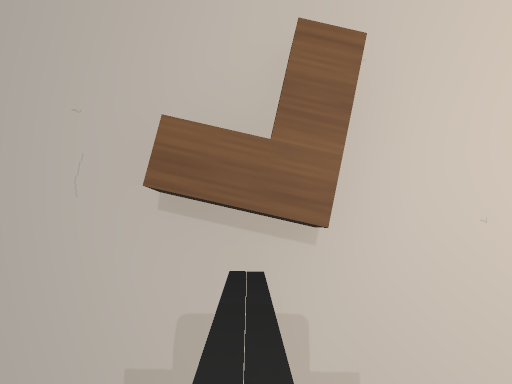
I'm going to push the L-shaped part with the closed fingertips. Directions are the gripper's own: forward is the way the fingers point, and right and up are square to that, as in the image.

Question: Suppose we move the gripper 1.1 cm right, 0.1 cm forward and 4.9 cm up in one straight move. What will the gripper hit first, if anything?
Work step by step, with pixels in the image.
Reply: Path of the gripper's tip: (246, 276) to (277, 157)
Height above the table: 0.9 cm to 2.3 cm
After 2.4 cm, a finger hits the L-shaped part at (278, 217).
Answer: The L-shaped part

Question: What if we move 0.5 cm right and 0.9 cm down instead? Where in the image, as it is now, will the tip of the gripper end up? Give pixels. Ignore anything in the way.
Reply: (258, 295)

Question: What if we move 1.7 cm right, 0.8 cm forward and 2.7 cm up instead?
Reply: (288, 208)
